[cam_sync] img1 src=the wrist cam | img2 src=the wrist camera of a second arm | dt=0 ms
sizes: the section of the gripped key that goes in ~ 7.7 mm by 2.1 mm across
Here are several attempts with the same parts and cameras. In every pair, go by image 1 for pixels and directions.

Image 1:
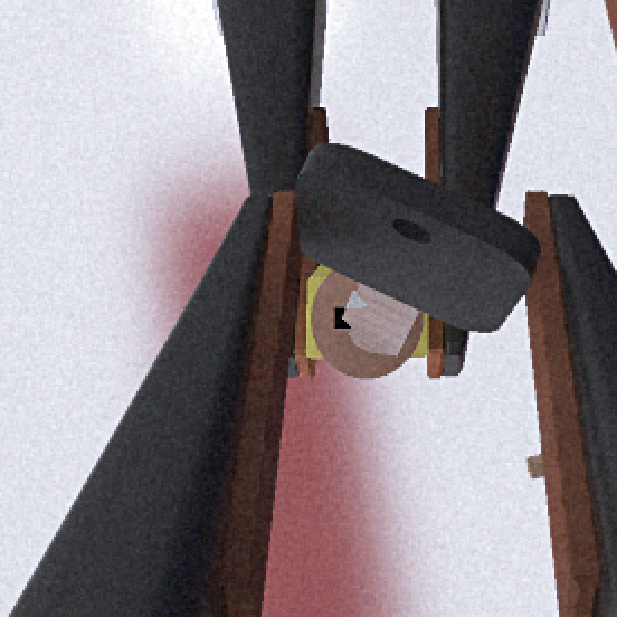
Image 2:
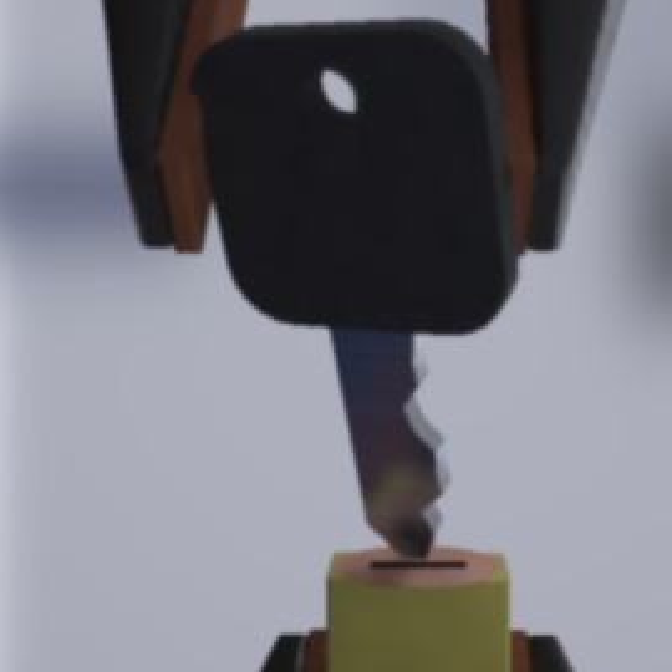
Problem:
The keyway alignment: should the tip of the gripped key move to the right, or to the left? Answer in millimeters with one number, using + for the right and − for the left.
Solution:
-0.1

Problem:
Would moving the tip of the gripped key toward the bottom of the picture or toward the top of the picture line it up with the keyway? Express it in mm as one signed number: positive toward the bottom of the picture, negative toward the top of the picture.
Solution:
-2.5

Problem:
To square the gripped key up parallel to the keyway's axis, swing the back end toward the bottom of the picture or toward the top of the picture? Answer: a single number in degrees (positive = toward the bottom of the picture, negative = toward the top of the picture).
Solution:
+24

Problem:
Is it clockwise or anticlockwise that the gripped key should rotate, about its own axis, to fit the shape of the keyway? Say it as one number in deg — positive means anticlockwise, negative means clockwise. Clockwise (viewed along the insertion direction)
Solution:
+24

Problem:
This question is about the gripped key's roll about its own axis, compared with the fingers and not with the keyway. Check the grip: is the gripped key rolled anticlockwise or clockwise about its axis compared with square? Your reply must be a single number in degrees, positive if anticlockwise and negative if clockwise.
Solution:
-22

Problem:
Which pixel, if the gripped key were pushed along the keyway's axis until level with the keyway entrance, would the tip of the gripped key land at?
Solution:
(367, 339)

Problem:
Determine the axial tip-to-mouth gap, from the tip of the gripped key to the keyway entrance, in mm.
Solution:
0.6 mm

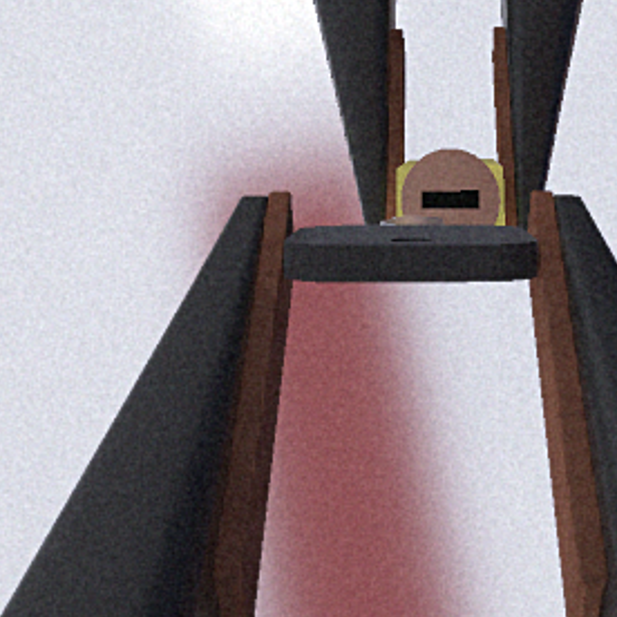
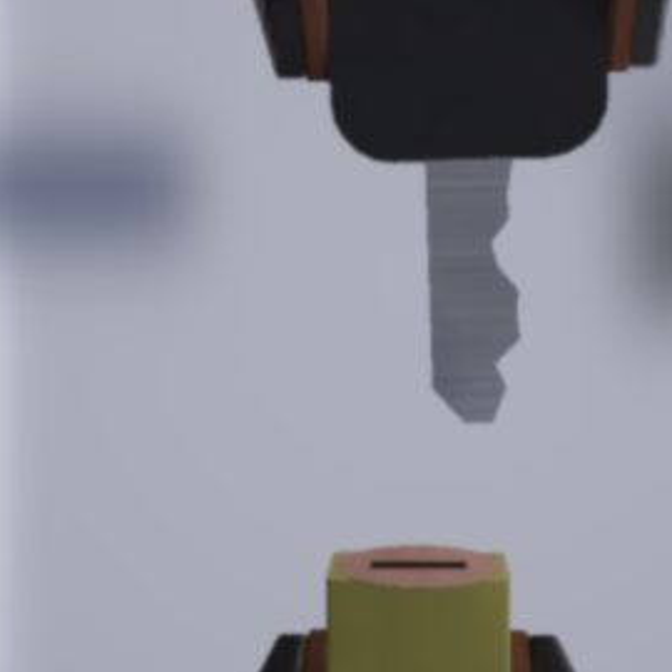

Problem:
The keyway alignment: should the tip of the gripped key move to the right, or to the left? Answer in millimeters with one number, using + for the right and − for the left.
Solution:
+5.0

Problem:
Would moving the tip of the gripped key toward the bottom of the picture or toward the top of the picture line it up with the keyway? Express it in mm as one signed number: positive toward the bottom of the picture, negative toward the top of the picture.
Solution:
-2.3

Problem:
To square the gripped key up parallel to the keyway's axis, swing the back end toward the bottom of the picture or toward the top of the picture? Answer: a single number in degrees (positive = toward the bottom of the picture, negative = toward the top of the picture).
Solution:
+1

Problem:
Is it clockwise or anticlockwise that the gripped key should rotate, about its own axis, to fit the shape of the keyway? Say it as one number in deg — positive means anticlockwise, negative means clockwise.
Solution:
+1

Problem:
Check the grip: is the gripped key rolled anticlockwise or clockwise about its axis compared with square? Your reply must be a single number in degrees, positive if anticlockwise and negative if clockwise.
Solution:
0

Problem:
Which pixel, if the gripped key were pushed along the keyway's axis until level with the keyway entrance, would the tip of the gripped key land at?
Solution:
(414, 217)

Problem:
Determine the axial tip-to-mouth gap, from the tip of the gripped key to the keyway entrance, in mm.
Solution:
11.7 mm

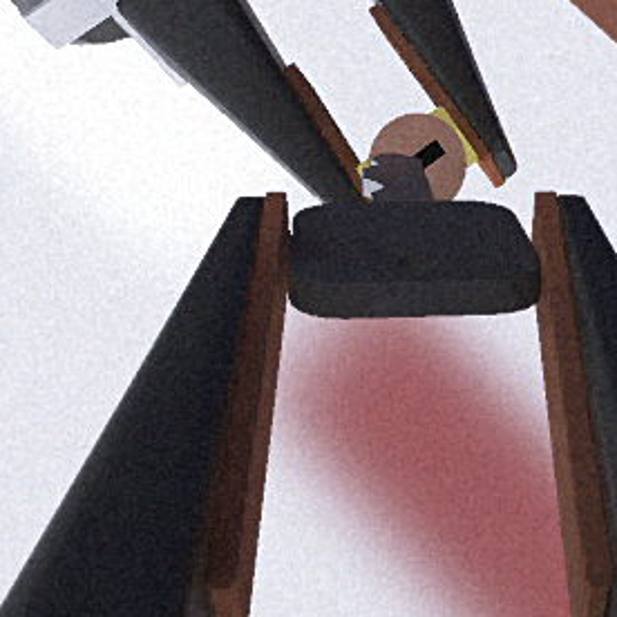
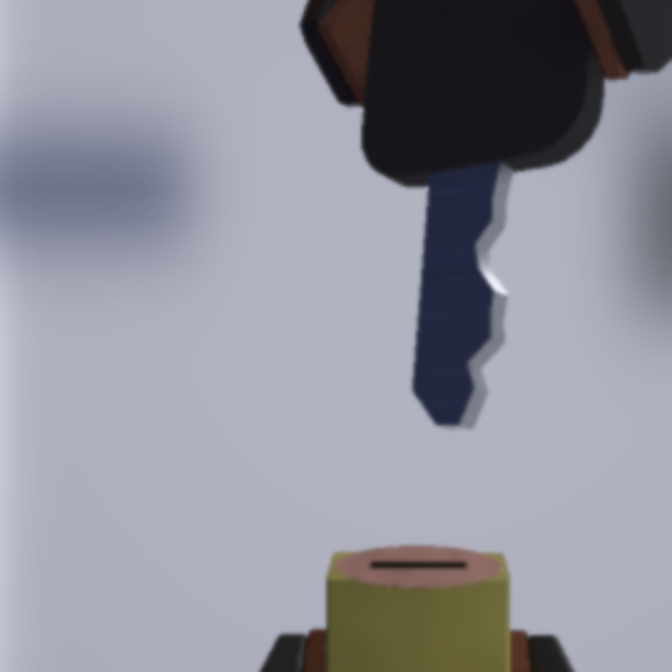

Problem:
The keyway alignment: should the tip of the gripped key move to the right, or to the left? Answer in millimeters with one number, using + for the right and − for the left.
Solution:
+3.5

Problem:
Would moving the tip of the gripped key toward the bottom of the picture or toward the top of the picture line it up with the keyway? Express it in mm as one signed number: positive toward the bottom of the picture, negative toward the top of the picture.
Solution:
0.0

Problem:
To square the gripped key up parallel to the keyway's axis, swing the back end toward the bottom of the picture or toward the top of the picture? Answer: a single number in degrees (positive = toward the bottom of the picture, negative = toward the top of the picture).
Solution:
-16

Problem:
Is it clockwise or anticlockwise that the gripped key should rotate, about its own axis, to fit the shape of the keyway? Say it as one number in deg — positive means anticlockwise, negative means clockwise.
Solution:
+35

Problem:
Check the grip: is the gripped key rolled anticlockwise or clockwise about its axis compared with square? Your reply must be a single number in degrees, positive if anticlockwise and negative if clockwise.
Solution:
-1

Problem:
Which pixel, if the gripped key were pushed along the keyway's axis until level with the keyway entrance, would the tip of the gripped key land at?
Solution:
(392, 163)

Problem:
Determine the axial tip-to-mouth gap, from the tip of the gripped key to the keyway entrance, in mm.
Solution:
11.8 mm

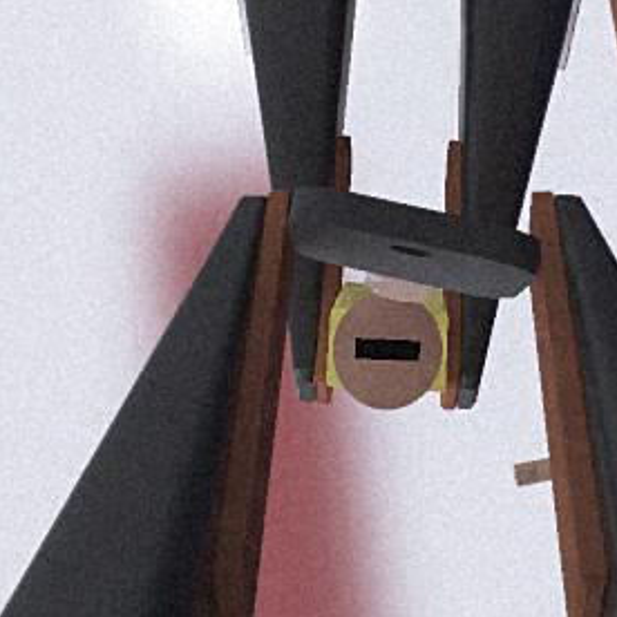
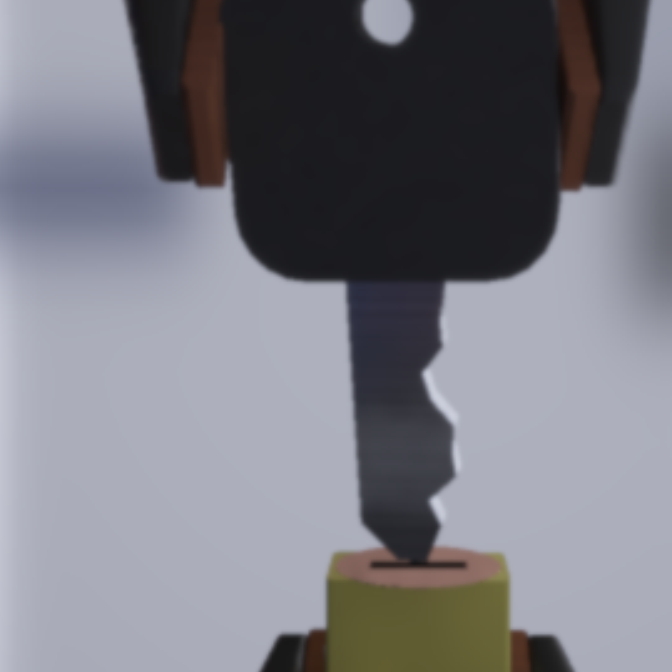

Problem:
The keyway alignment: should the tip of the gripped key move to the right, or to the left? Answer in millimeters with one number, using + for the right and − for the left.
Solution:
-0.6

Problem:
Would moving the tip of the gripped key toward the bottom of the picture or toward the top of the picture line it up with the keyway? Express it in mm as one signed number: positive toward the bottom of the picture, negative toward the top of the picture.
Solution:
+7.2

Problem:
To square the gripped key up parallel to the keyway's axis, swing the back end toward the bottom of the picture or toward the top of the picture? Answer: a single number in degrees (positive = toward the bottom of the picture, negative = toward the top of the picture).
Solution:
+14

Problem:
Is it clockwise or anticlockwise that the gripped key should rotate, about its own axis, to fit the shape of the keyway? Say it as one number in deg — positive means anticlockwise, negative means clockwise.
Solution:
+9

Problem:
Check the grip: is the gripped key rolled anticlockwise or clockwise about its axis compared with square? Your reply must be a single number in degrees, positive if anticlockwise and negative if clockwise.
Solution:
-12

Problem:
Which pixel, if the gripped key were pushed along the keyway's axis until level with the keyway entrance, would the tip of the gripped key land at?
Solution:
(393, 287)

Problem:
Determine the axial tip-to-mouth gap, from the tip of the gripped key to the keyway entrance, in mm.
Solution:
2.7 mm

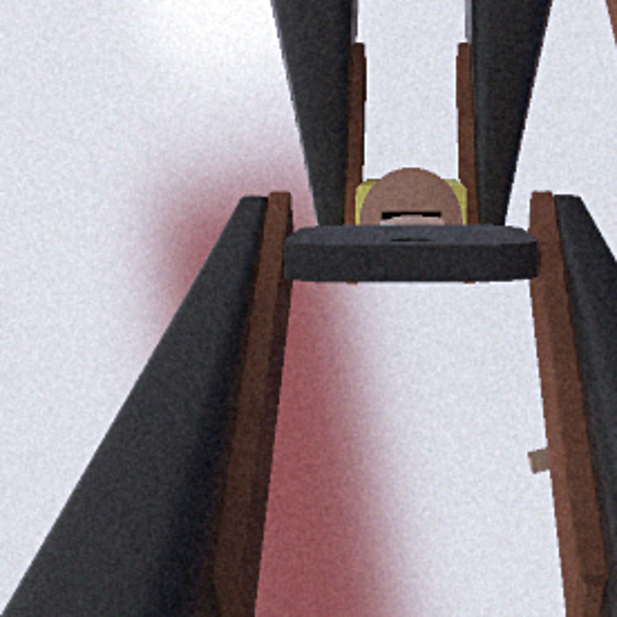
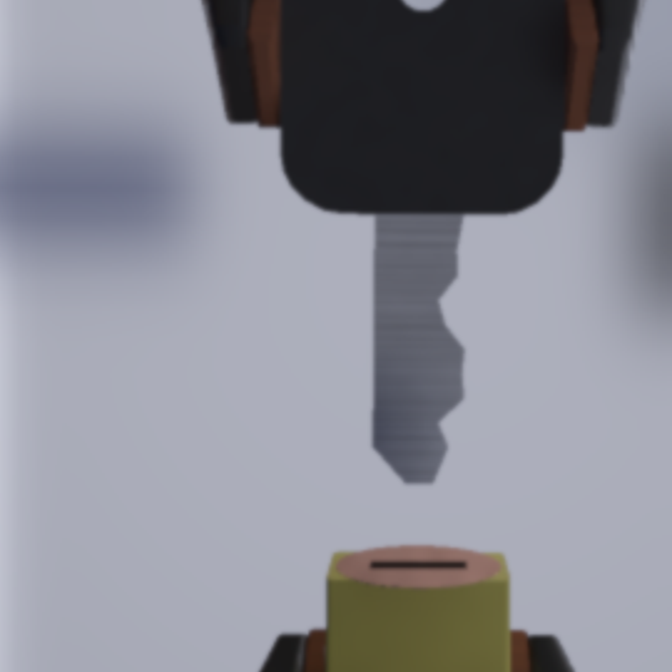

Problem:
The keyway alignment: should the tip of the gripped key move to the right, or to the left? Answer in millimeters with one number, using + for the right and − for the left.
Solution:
0.0

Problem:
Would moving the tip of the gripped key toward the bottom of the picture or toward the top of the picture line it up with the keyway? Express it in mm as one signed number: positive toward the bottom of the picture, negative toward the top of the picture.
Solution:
0.0

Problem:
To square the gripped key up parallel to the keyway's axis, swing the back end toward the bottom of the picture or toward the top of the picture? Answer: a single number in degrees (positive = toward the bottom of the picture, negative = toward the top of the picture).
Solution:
0

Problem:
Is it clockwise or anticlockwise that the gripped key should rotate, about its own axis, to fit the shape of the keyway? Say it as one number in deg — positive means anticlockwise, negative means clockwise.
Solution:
0

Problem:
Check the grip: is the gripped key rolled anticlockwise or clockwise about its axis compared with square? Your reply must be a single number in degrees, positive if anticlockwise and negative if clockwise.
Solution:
0

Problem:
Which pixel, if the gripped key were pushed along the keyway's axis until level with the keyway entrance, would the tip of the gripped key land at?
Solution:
(411, 220)

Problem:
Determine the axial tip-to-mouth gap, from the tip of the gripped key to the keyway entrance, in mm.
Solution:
7.0 mm

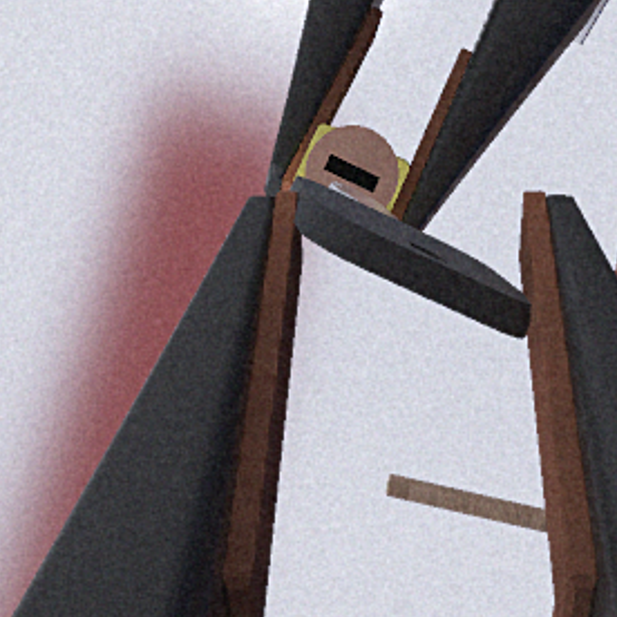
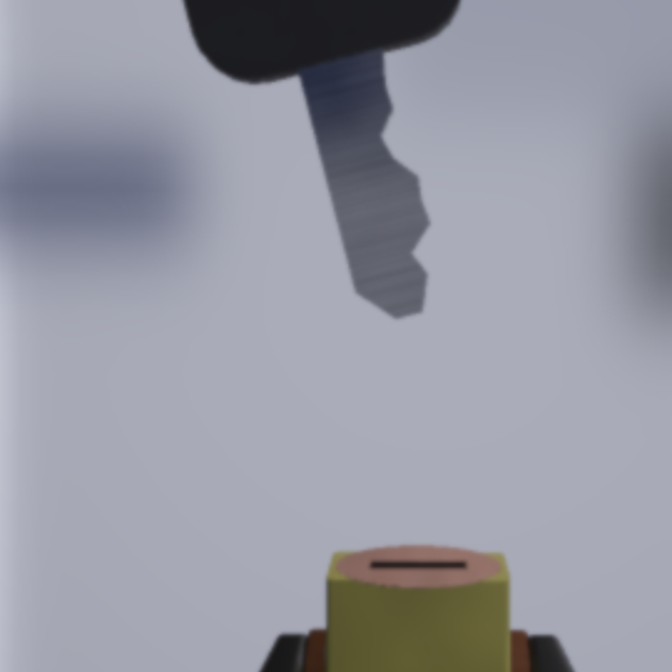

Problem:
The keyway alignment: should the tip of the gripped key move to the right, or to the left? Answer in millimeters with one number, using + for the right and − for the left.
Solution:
-0.2

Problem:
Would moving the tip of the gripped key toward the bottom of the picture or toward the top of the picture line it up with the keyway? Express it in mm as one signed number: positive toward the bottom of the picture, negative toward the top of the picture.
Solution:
-1.9

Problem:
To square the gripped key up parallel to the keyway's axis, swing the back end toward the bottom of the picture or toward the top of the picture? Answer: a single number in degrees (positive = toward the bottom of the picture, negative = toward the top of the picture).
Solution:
-7

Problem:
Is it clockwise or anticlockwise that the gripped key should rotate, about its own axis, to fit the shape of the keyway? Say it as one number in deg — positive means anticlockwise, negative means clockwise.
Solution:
+1

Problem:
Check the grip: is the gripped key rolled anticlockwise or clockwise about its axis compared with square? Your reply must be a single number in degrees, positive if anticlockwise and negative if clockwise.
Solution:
-26

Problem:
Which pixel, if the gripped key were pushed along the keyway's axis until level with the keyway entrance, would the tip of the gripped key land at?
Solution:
(352, 186)

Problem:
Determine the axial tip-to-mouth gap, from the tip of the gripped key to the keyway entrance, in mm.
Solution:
20.7 mm
